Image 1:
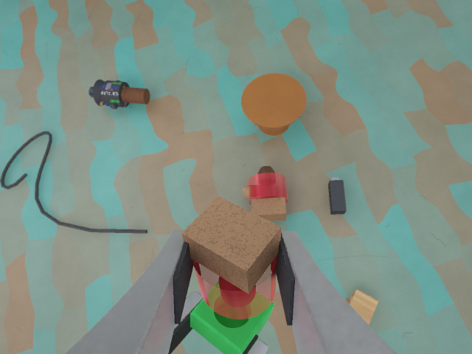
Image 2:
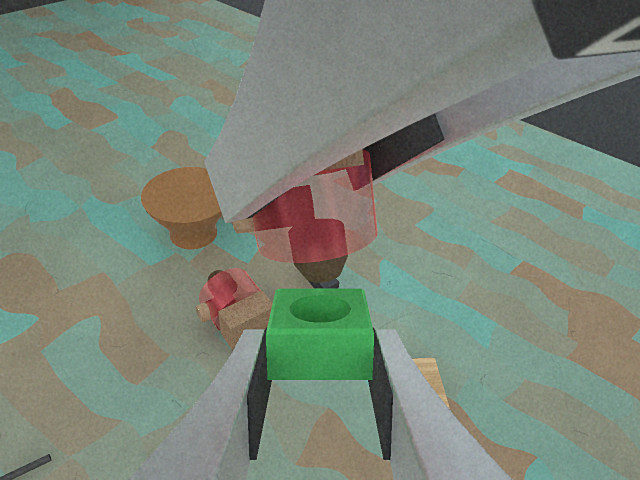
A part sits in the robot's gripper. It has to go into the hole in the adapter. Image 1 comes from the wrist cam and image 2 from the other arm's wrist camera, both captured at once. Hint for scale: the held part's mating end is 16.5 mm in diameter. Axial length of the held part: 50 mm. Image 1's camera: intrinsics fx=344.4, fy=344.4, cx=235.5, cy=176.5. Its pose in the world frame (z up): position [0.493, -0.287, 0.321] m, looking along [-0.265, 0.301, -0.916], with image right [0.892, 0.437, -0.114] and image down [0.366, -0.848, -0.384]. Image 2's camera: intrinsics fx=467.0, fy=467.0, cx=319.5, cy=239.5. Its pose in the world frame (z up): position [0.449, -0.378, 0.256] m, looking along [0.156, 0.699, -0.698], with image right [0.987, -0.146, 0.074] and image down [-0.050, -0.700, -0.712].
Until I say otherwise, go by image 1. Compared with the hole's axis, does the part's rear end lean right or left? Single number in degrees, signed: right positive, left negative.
-9.2
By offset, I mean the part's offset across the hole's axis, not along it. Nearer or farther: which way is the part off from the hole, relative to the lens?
Farther
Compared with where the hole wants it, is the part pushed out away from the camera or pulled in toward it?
Pushed out
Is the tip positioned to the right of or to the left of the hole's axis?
right
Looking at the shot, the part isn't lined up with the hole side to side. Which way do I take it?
Left
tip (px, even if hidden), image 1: [238, 296]
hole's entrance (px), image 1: [232, 309]
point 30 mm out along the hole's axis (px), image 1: [238, 276]
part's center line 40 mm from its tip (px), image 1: [232, 245]
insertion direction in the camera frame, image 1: [-0.10, 0.73, 0.68]
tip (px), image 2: [323, 273]
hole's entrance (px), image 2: [320, 308]
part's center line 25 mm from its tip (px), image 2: [311, 195]
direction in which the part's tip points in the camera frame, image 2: [0.14, 0.91, 0.38]
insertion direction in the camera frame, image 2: [0.00, 0.95, 0.31]
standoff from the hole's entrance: 1.0 cm
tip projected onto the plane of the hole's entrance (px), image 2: [322, 304]
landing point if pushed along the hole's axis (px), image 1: [236, 306]
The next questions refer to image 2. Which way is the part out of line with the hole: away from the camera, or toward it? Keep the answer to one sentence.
It is out of line away from the camera.
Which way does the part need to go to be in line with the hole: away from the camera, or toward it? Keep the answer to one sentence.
It needs to go toward the camera.
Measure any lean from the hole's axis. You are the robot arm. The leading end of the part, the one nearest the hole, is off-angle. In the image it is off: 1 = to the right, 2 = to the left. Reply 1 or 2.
1
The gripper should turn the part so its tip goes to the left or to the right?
So the tip goes to the left.
